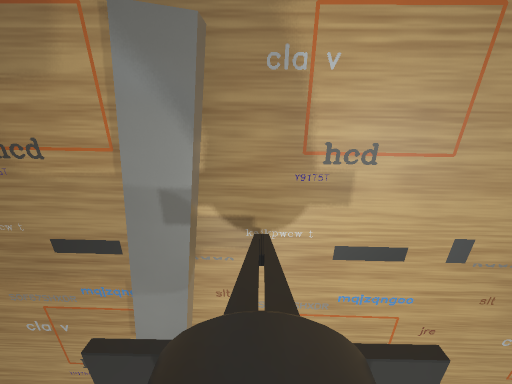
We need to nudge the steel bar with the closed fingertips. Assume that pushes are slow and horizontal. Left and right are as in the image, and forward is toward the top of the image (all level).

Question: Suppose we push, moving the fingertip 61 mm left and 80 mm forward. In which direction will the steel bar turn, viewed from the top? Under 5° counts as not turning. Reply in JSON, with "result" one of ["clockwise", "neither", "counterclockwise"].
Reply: {"result": "counterclockwise"}

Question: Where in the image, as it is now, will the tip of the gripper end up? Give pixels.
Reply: (166, 128)
